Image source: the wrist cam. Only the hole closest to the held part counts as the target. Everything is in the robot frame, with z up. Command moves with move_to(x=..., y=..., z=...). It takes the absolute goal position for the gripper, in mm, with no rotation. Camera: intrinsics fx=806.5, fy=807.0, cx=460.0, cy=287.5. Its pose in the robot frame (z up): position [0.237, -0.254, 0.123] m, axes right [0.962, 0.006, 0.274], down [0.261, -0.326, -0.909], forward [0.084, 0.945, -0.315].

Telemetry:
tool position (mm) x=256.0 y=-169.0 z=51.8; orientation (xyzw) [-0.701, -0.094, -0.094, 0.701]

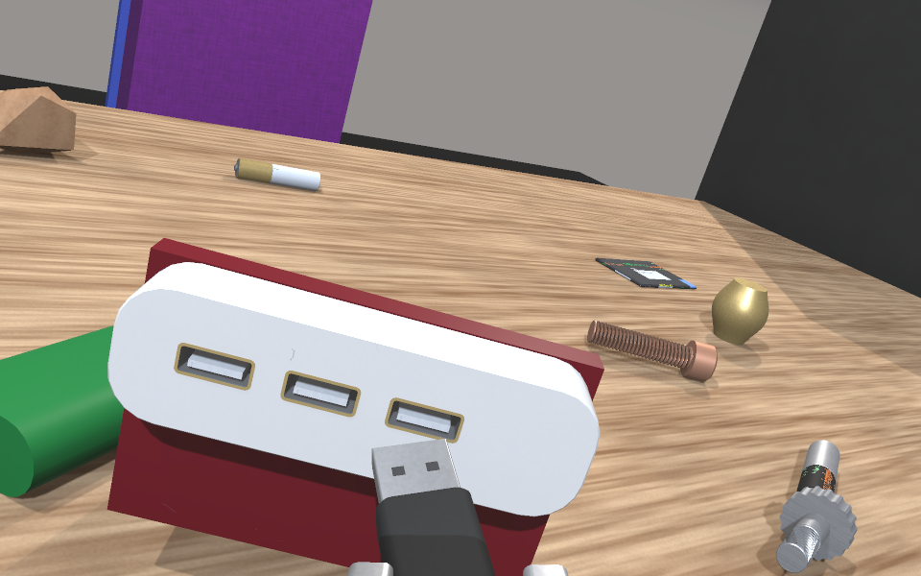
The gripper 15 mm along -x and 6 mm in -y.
move_to(x=241.0, y=-175.0, z=51.8)
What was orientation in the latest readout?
[-0.701, -0.094, -0.094, 0.701]
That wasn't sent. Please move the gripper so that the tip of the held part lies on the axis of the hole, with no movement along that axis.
move_to(x=258.2, y=-169.0, z=50.4)
